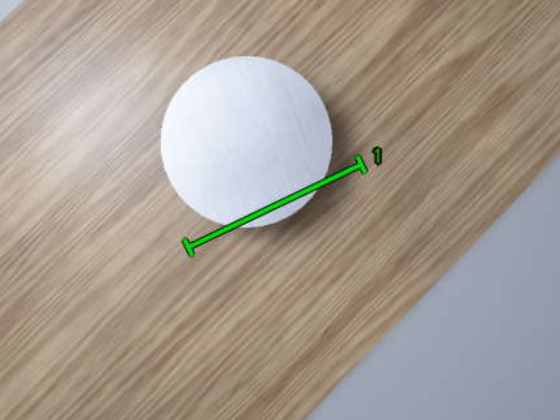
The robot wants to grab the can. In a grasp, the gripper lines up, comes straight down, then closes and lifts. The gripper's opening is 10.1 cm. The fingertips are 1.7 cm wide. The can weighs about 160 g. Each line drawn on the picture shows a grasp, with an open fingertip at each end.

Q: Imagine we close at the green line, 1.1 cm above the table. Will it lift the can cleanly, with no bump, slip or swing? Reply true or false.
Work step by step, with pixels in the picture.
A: Open fingertips: [188, 247] and [361, 164]
Way in: clear.
The fingers overlap it by 2.4 cm from their tips.
They meet a corner or a slope.
That's too steep for friction to hold.
Answer: false
